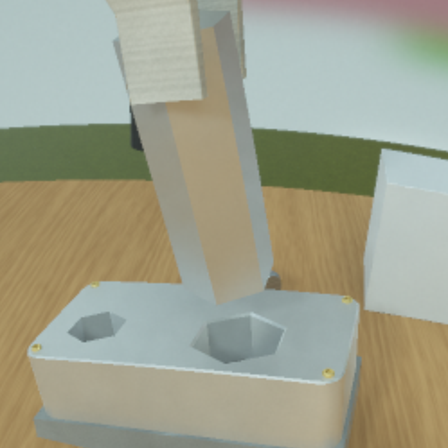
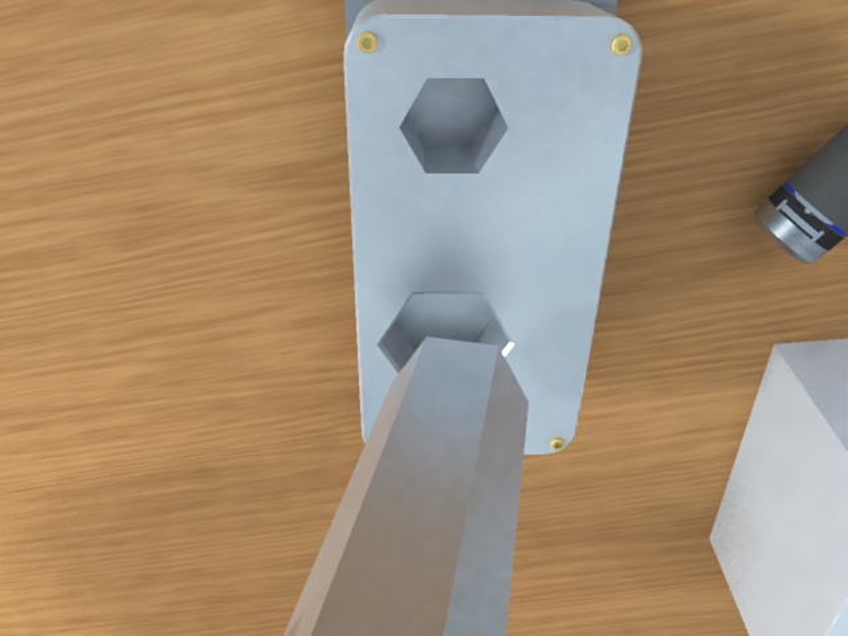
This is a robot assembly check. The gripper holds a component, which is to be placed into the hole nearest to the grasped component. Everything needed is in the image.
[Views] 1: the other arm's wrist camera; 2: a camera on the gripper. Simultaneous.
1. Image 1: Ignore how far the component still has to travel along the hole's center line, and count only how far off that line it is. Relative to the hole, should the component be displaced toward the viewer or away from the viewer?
Toward the viewer
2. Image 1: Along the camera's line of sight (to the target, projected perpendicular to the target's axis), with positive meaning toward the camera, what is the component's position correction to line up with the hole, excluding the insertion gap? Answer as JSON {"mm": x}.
{"mm": 2.4}
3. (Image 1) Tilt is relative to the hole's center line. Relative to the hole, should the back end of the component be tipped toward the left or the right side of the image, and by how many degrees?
Toward the right side, 7 degrees
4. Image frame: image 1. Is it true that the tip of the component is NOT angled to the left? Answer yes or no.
yes
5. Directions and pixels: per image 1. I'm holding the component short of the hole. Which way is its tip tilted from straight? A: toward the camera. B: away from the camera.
B
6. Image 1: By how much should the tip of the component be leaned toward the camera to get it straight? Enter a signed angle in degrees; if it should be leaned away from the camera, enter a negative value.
11°
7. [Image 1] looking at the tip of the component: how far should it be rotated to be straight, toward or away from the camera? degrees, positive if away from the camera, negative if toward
-11°
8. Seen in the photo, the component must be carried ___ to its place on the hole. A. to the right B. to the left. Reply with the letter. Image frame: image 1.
A
